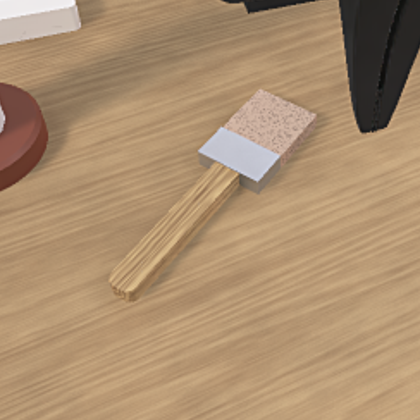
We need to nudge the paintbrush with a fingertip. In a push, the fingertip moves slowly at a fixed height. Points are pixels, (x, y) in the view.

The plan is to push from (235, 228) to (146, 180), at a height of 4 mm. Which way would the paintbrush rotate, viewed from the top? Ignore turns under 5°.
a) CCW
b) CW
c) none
b
